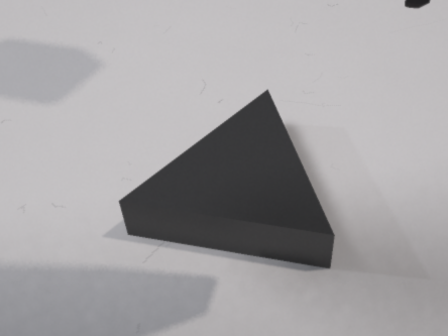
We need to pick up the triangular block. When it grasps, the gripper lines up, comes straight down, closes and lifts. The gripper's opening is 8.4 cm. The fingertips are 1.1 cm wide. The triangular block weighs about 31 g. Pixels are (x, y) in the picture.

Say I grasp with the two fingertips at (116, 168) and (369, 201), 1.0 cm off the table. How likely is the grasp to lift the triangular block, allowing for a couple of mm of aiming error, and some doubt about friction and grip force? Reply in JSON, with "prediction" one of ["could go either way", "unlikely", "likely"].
{"prediction": "could go either way"}
